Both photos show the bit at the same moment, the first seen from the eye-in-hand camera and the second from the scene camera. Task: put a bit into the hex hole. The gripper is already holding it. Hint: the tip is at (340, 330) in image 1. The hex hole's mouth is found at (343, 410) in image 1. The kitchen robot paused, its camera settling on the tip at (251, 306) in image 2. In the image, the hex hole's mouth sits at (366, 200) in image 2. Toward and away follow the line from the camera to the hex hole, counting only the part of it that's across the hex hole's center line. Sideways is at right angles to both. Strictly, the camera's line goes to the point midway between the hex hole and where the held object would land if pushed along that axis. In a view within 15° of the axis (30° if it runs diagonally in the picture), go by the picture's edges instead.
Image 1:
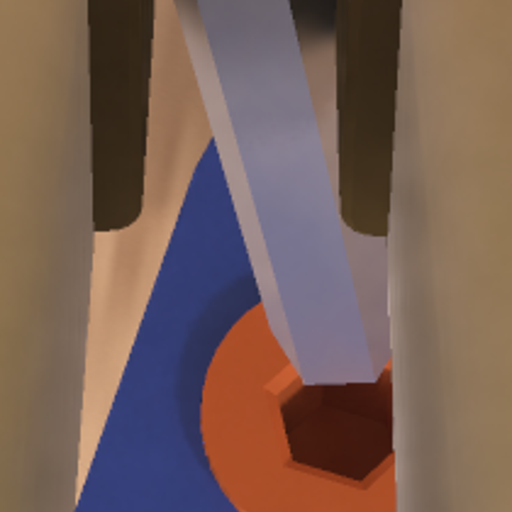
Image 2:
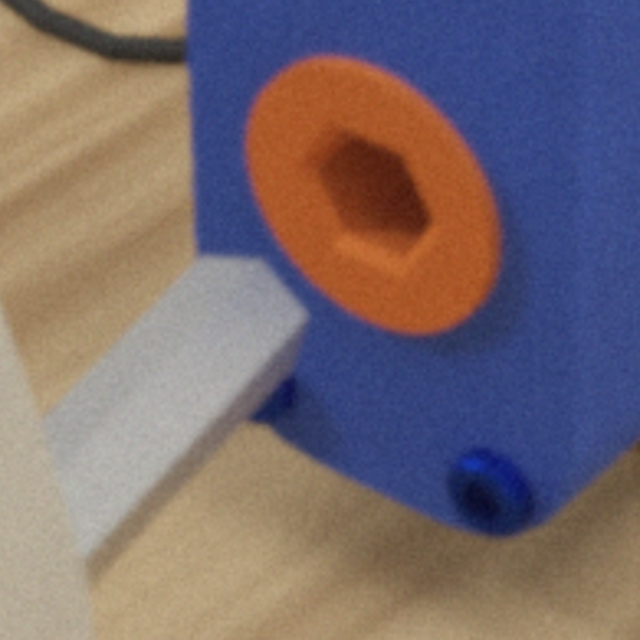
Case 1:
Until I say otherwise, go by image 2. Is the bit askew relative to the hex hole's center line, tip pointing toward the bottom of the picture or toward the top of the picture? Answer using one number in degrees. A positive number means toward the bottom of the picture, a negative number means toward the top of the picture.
-6
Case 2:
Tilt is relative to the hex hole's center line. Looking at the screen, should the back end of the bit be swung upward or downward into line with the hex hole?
upward
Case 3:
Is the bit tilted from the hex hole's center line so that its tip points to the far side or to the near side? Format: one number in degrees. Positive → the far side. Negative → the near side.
6
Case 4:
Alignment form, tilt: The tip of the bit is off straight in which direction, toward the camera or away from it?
The tip is off straight by 6° away from the camera.
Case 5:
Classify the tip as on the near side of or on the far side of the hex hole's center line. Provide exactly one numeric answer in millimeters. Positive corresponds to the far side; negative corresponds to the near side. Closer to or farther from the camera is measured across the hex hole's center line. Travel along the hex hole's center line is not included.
-0.3
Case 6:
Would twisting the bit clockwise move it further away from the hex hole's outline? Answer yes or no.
No
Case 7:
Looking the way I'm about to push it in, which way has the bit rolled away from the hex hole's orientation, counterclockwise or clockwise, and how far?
Counterclockwise, 16°.
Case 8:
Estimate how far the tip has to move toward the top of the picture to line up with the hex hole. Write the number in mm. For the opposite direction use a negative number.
0.8
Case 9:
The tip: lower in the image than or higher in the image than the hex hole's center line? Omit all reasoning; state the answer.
Lower
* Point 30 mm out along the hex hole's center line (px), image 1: (365, 211)
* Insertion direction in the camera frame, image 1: [0.00, 0.57, 0.82]
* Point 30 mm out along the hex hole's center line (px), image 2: (45, 453)
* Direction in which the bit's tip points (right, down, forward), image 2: [0.45, -0.52, 0.72]
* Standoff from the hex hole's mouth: 12.2 mm
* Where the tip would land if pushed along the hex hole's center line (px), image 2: (376, 208)
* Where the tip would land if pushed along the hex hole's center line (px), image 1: (333, 404)
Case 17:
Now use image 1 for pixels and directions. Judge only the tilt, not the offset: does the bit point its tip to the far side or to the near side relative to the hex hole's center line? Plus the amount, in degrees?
Near side, 1°
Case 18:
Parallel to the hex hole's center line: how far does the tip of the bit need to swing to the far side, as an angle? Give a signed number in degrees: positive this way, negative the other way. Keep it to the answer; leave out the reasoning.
1
